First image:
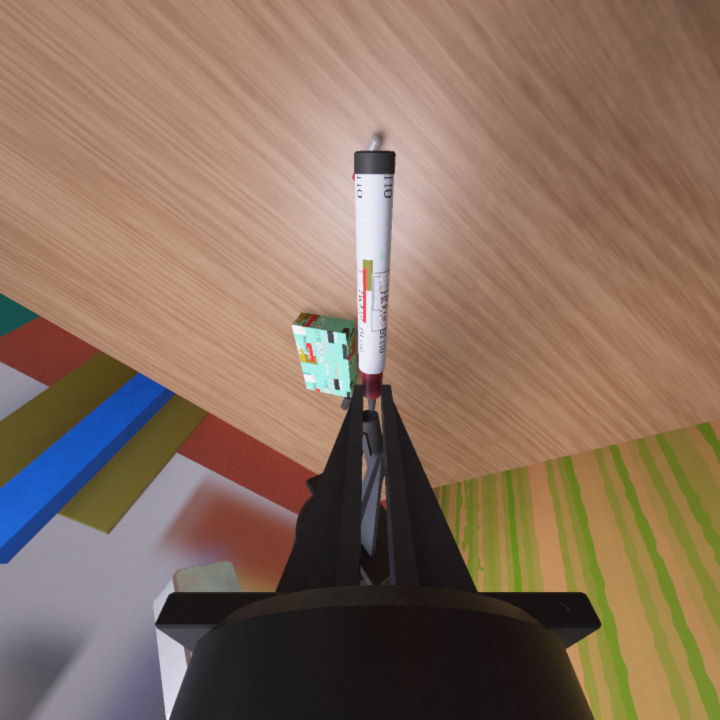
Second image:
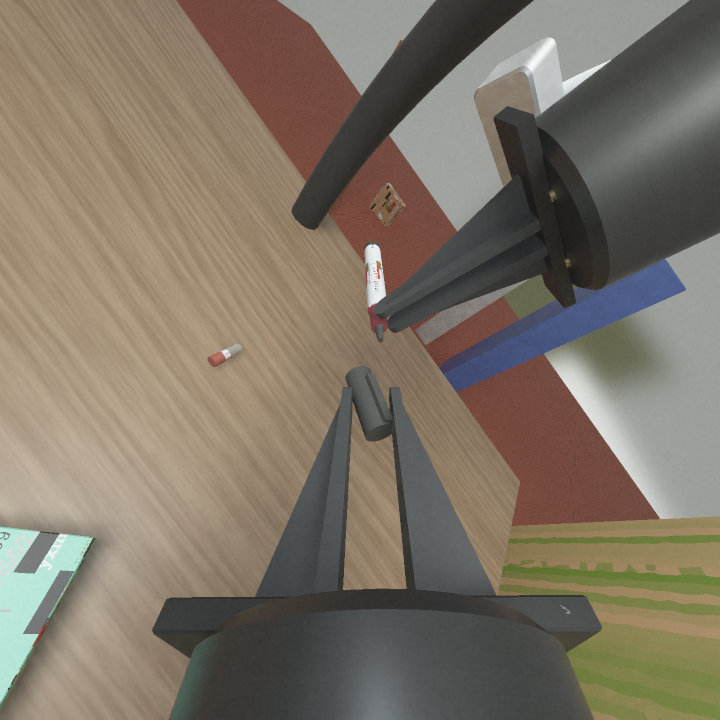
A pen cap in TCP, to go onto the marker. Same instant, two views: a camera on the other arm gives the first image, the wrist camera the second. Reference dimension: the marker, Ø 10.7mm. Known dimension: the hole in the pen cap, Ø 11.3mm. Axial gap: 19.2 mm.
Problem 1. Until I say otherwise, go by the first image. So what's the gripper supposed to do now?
Tilt the pen cap's tail end 10.4 deg left and 11.9 deg away from the camera, pivoting on its leading end. Move the pen cap 2.7 mm right and 13.6 mm towards the camera. Then guide it straight on.
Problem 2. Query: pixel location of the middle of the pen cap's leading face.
(367, 415)
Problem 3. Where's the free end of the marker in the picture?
(371, 408)
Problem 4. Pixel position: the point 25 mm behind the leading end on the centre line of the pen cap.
(374, 448)
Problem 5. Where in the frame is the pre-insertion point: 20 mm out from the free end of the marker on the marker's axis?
(371, 434)
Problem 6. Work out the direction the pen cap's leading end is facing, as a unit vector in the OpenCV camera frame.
[-0.18, -0.90, -0.39]
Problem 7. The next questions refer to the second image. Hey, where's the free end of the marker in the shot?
(380, 340)
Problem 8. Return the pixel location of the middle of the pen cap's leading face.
(358, 374)
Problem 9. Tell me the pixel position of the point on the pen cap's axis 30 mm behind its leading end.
(377, 424)
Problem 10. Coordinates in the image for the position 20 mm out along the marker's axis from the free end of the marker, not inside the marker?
(382, 367)
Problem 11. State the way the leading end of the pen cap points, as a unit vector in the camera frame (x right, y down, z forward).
[-0.30, -0.72, 0.62]
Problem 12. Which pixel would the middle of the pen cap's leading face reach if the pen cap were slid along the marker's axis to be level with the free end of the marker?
(357, 348)
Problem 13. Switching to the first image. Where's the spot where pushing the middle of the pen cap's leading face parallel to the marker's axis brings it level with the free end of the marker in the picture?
(366, 391)
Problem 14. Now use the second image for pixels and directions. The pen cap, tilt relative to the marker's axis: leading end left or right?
Left
